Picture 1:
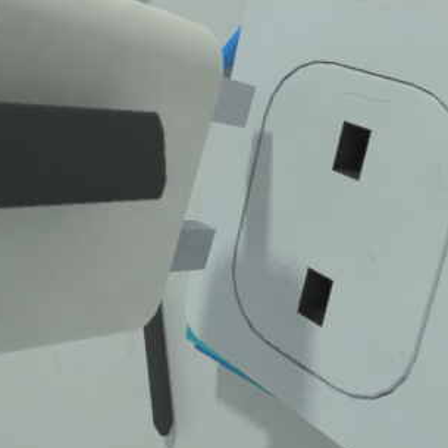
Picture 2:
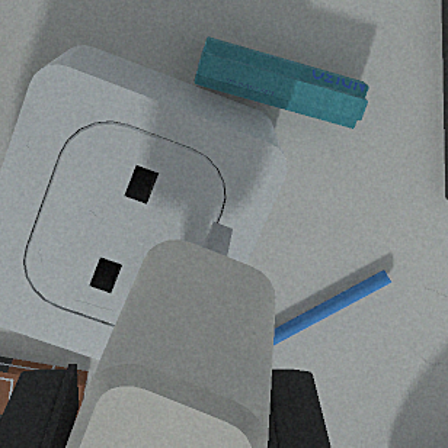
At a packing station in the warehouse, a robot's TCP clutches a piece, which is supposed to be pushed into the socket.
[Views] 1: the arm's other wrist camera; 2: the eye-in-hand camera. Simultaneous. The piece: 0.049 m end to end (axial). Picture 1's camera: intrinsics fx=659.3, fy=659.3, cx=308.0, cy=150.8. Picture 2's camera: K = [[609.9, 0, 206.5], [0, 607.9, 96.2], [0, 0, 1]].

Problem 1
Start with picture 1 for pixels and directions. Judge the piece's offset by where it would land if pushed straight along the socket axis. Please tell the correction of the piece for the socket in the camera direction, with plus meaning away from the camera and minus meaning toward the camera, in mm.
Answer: -15.7 mm

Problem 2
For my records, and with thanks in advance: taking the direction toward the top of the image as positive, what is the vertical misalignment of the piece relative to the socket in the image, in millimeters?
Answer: +8.4 mm

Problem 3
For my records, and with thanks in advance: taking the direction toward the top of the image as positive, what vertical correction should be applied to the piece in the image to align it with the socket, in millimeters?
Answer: -8.4 mm

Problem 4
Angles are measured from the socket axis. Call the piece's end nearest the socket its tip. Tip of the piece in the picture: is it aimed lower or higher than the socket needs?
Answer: lower

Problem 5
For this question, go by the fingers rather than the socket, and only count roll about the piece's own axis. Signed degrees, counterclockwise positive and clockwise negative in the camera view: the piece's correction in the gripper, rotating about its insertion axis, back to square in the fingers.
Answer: 20°

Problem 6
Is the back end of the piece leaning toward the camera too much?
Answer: Yes

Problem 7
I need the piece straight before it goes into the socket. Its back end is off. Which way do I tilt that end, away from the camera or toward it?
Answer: Away from the camera.

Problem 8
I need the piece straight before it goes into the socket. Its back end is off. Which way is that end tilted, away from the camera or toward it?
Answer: Toward the camera.
